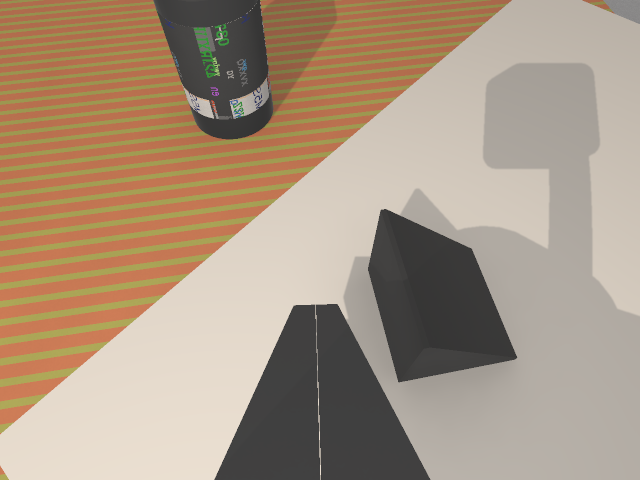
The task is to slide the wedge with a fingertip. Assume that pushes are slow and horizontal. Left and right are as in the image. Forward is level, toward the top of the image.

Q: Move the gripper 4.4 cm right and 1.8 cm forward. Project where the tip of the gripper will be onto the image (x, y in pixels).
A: [442, 271]

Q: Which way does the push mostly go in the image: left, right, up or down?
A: right

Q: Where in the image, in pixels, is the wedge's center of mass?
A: [429, 300]

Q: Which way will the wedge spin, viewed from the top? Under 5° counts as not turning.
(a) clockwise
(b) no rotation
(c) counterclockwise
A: b
